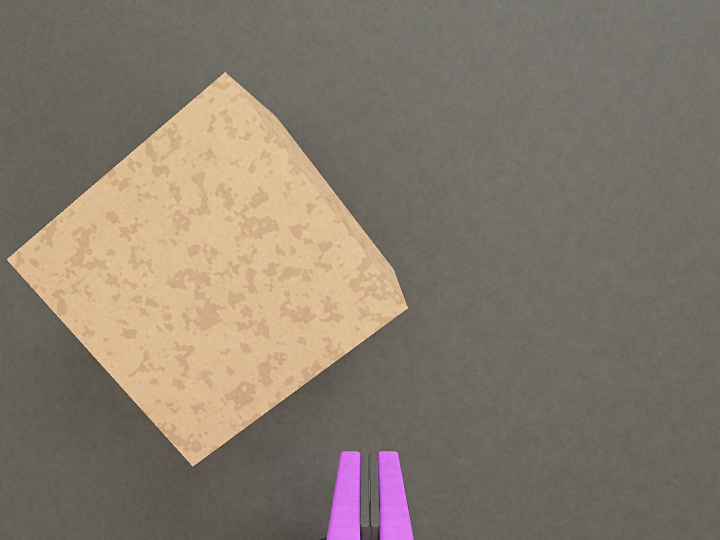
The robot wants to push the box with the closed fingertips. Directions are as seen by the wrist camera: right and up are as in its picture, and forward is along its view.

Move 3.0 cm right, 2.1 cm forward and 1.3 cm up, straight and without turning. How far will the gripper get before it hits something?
All the way

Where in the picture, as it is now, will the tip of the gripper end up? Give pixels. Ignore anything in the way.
(462, 403)

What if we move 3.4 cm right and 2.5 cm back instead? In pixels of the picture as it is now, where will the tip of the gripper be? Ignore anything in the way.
(528, 527)
